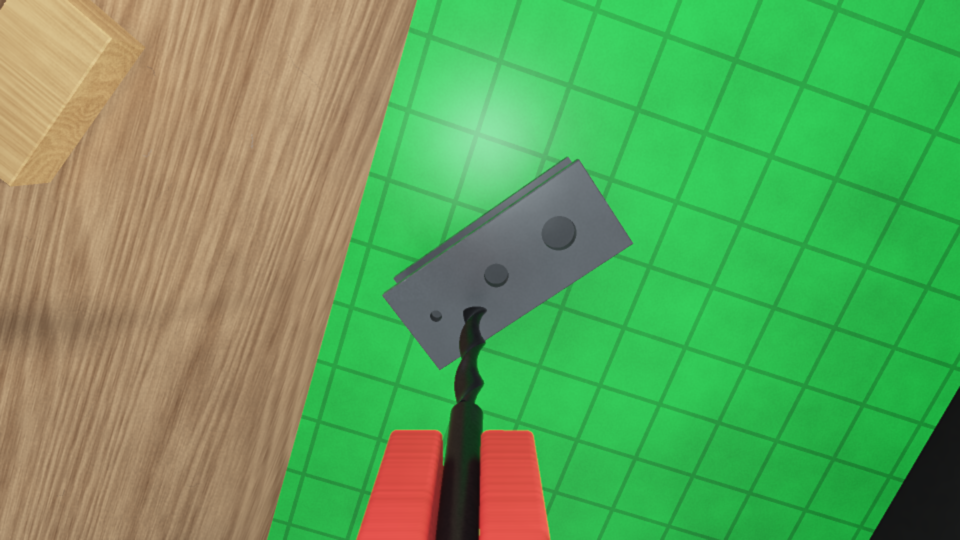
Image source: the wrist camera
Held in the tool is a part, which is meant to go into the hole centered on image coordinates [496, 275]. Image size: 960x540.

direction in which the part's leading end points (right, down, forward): [0.03, -0.41, 0.91]
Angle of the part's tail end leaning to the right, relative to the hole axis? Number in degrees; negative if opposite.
-1
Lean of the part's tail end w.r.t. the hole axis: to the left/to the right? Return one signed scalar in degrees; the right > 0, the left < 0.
-1
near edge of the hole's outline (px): (496, 263)
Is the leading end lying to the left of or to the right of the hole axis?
left
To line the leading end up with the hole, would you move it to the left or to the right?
right
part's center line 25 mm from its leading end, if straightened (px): (473, 335)
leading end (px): (475, 311)
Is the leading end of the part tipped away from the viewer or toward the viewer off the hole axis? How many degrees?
toward, 10 degrees
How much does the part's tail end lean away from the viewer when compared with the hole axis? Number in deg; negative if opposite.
10
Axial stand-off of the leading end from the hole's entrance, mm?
Unclear when looking along the axis: roughly 0 to 21 mm. A side view would help.
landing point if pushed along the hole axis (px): (475, 304)
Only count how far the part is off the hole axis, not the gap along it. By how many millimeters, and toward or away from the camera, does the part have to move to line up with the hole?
11 mm toward the camera.
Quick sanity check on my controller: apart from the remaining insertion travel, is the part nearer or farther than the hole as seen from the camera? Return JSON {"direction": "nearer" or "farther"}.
{"direction": "farther"}
